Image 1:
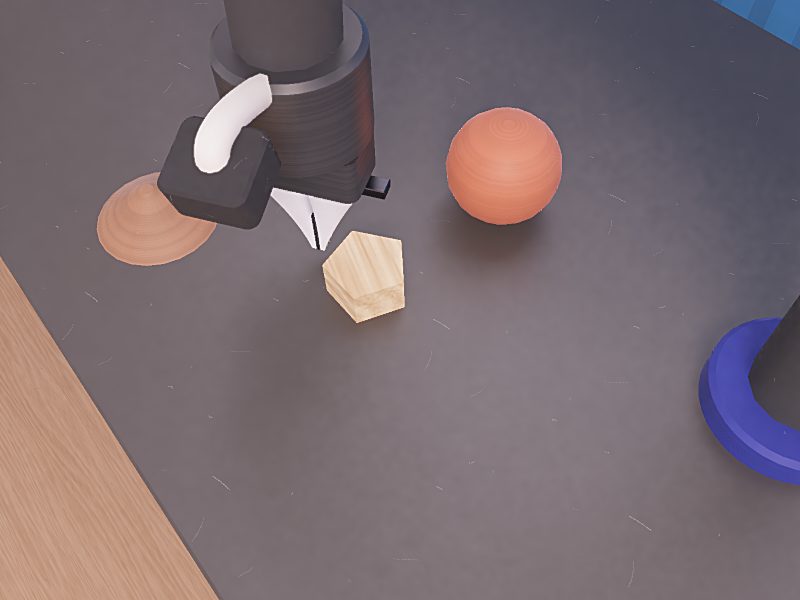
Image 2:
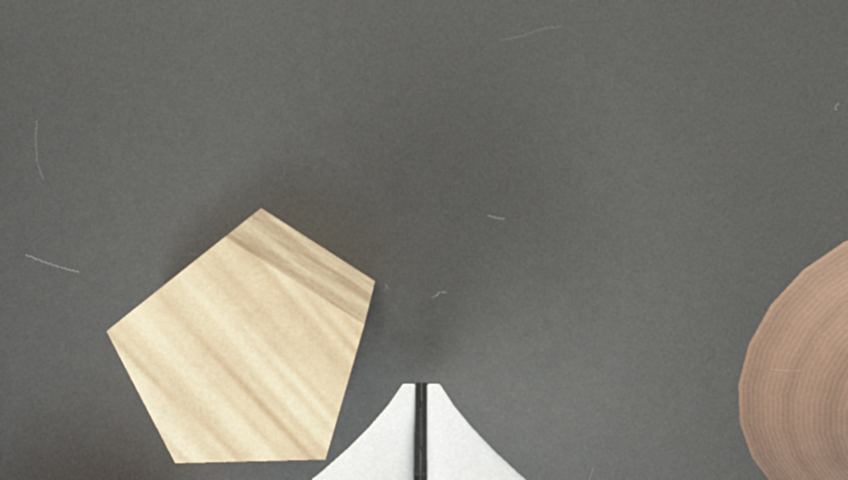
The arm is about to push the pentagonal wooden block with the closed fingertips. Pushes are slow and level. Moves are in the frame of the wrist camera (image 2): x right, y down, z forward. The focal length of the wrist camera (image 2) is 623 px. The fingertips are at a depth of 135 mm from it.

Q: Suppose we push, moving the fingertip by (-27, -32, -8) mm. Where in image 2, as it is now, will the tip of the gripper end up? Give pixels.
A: (287, 258)

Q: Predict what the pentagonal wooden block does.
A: It slides, and turns counterclockwise by about 40° (seen from above).
